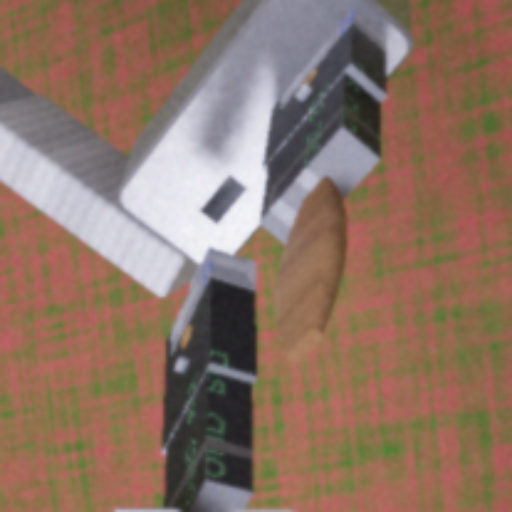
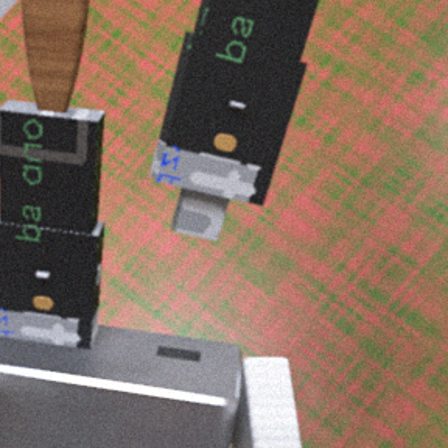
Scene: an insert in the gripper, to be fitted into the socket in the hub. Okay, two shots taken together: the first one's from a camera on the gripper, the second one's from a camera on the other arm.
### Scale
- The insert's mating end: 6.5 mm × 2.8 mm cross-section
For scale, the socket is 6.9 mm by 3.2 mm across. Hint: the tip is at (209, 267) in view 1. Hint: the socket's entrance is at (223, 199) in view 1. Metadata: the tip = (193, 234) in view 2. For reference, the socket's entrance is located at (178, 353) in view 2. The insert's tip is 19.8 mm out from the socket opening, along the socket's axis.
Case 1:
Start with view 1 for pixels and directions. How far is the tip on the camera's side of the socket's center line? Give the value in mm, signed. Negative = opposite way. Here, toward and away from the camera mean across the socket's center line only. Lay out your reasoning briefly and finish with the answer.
View 1: tip at (209, 267), socket at (223, 199)
View 2: tip at (193, 234), socket at (178, 353)
Let g be the gap along the axis, d the offset away from view 1's camera, and s the offset to the right in view 1
s ≈ 0.1 mm
In view 1 it looks 8.1 mm out along the axis: 0.42 g + 0.91 d = 8.1
In view 2 it looks 17.2 mm out along the axis: 0.87 g + 0.21 d + 0.45 s = 17.2
Solving: g = 19.8 mm, d = -0.2 mm
So: 0.2

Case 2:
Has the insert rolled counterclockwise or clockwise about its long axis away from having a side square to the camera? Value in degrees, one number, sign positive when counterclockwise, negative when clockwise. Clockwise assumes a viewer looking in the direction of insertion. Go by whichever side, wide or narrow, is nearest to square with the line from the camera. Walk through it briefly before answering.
Across its tip, its midline runs from (199, 264) to (220, 270)
Square to the camera, that would run from (198, 267) to (221, 267)
So it's rolled about 21° clockwise
So: -21

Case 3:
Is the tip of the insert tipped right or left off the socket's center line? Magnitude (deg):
Left, 7 deg

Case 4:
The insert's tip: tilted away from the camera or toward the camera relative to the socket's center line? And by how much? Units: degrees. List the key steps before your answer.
If it were straight, the insert would be seen about 28° from end-on
It's seen about 41° from end-on
Its back end leans 41 - 28 = 13° away from the camera, so its tip points toward the camera
So: Toward, 13 deg

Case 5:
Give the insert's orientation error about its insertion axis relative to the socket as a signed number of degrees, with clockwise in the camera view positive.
-16°

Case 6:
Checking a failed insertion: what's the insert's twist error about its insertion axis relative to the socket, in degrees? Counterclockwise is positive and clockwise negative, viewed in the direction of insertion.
16°
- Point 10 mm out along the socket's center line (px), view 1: (216, 233)
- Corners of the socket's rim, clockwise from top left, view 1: (229, 173), (248, 188), (217, 225), (198, 211)
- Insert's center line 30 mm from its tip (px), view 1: (207, 449)
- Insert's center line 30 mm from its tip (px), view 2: (257, 5)
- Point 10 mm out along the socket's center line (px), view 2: (186, 296)
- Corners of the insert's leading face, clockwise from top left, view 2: (170, 227), (212, 236), (217, 241), (174, 231)
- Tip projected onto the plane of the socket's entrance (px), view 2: (177, 353)
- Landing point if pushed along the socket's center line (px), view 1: (223, 199)
